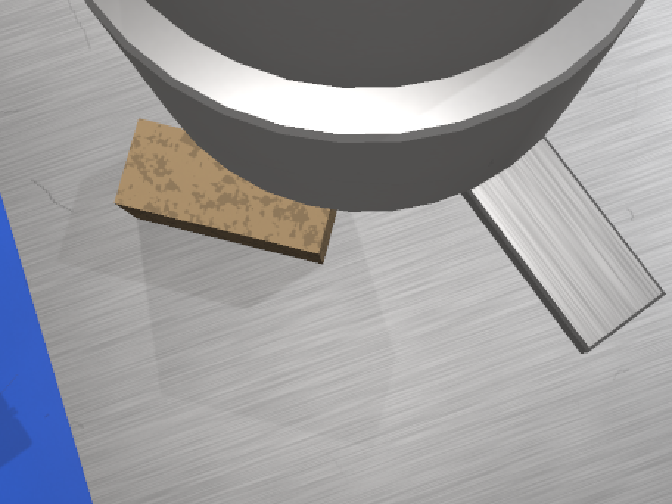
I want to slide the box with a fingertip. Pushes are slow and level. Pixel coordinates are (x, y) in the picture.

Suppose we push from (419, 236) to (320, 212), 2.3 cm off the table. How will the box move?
It slides along with almost no turn.

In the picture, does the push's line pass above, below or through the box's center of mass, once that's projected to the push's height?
Through it

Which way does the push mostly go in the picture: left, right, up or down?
left
